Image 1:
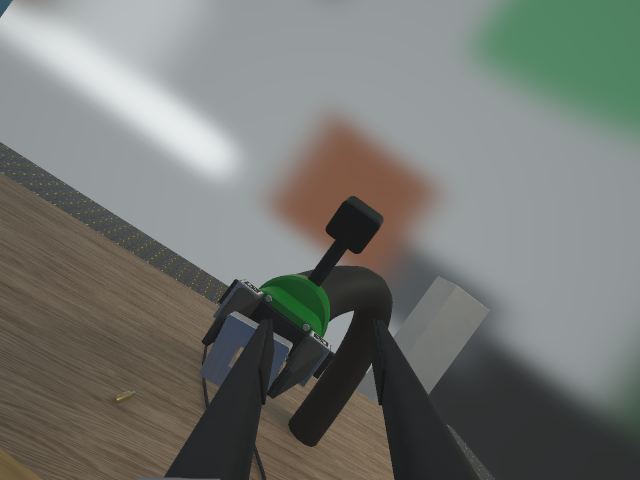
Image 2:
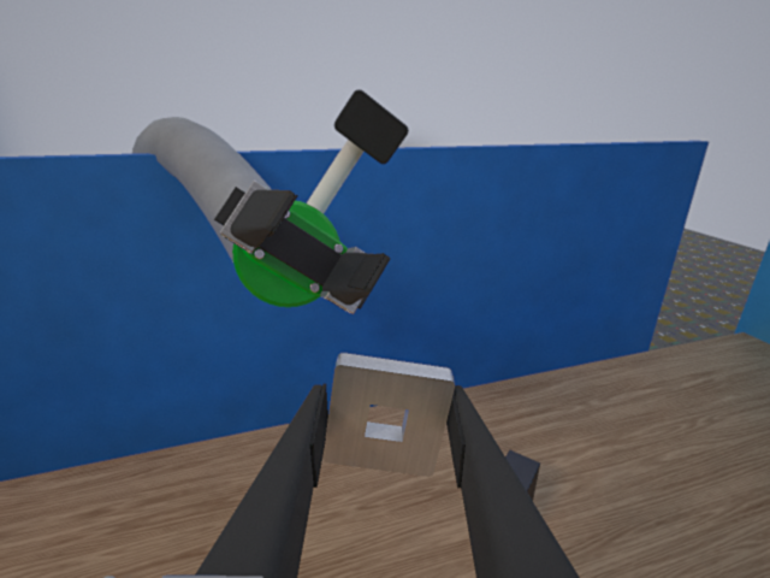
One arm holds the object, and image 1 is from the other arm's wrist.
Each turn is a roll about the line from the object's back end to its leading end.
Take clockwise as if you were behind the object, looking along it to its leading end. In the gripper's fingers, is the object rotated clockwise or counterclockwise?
Clockwise
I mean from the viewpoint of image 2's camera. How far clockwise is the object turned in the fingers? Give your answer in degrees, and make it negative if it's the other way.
9
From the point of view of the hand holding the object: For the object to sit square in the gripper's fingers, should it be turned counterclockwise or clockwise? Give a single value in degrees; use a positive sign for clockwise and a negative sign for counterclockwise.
-9
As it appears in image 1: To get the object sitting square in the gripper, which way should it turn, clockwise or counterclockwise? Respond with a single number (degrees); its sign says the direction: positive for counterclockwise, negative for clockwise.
-9
